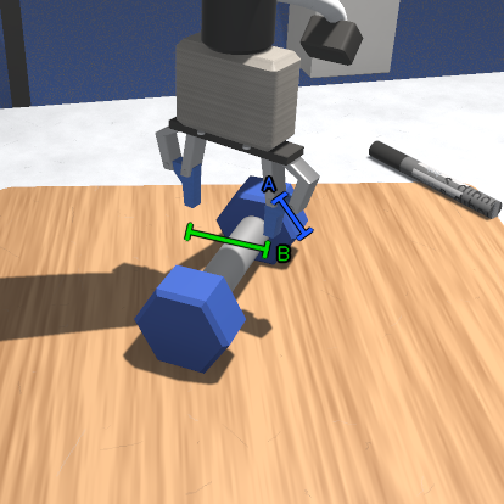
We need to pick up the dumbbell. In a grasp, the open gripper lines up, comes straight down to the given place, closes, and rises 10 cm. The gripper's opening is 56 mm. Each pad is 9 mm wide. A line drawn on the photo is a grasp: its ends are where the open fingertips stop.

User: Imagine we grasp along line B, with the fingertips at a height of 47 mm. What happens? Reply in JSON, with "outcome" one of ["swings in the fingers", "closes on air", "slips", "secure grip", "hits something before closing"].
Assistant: {"outcome": "closes on air"}
